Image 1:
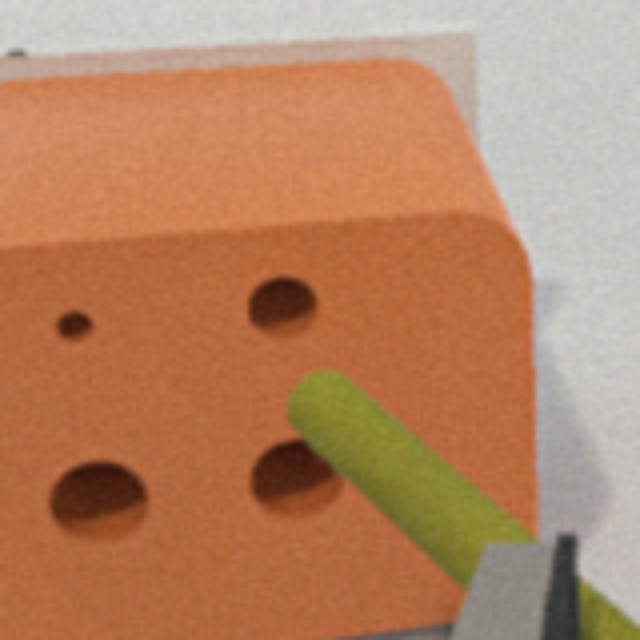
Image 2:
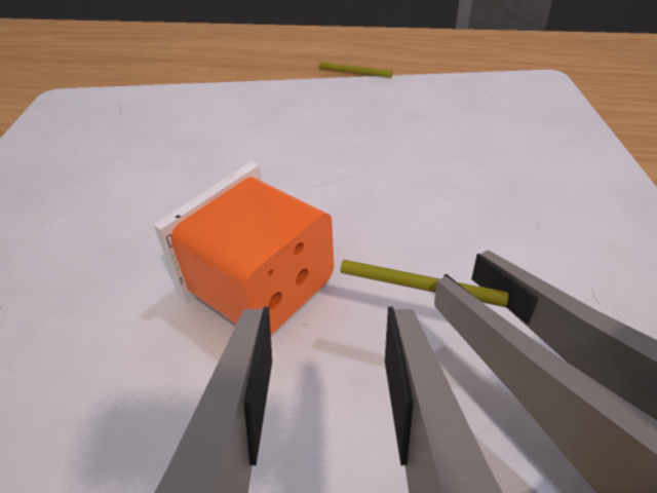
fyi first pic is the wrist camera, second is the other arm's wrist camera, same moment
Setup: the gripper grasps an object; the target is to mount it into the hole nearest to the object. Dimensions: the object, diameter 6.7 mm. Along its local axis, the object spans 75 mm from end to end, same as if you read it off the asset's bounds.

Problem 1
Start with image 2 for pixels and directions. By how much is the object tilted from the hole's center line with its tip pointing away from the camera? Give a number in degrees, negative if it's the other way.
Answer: -11.6
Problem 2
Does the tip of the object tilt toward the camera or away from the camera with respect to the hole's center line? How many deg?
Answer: toward, 11.6°
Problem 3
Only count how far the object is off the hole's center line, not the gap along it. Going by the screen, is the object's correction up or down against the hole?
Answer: The correction is down on the screen.
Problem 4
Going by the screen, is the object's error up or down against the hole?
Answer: The error is up on the screen.
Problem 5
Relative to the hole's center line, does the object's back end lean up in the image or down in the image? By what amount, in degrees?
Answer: up, 16.5°
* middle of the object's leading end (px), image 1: [320, 403]
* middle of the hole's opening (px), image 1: [282, 308]
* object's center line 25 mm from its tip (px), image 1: [452, 522]
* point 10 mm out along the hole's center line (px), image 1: [289, 350]
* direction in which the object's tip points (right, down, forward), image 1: [-0.59, -0.35, 0.73]
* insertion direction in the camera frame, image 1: [-0.27, -0.42, 0.87]
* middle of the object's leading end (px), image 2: [342, 266]
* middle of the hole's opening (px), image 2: [299, 248]
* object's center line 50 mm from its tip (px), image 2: [449, 288]
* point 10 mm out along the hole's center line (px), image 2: [314, 257]
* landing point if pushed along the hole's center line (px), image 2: [301, 243]
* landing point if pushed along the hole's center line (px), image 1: [299, 287]
